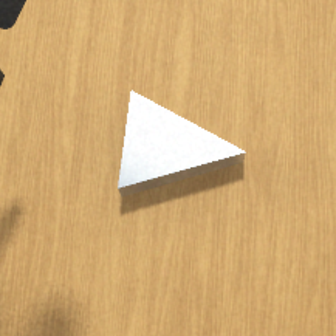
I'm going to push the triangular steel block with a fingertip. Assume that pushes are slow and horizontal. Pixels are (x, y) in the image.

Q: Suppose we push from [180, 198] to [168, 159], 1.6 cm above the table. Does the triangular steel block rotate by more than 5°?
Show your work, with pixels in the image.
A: In the image, it goes mostly up.
The center of mass is at [165, 148].
The push's line passes through the center of mass.
Pushing up, through the center of mass, slides it with almost no turn.
Answer: No.
